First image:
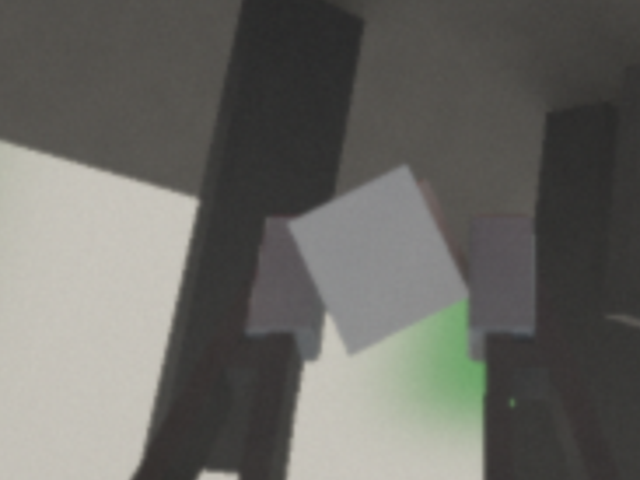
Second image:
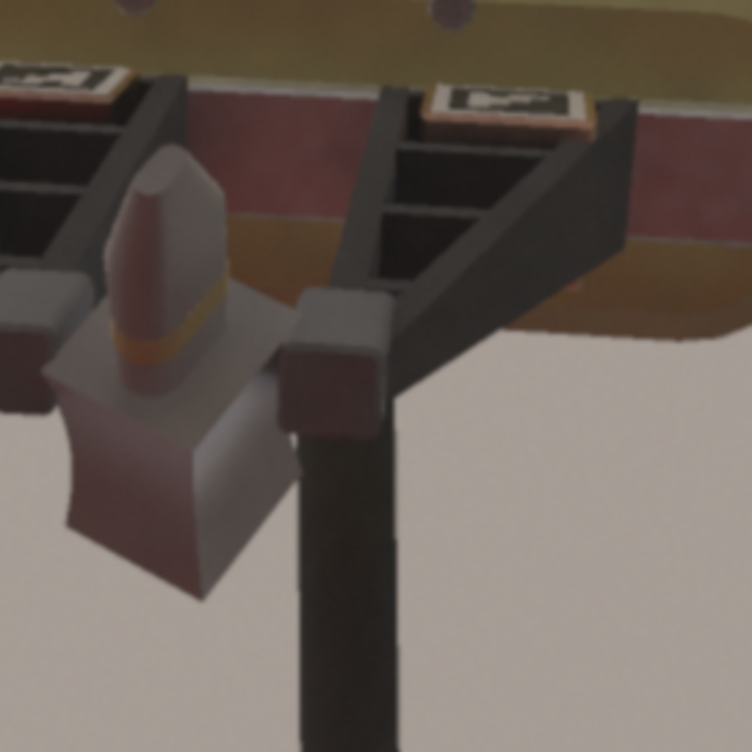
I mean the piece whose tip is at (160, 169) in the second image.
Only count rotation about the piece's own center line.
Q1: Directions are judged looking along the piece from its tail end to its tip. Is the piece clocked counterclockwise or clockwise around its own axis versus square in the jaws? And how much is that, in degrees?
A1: 26° counterclockwise
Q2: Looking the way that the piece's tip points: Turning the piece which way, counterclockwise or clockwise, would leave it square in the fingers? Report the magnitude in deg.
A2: 26° clockwise
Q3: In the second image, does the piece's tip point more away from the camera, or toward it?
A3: Toward
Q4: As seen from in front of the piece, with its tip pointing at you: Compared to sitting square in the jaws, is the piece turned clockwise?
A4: Yes
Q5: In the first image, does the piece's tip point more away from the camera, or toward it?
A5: Away
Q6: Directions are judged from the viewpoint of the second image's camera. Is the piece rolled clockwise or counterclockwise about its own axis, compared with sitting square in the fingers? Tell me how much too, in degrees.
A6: 26° clockwise
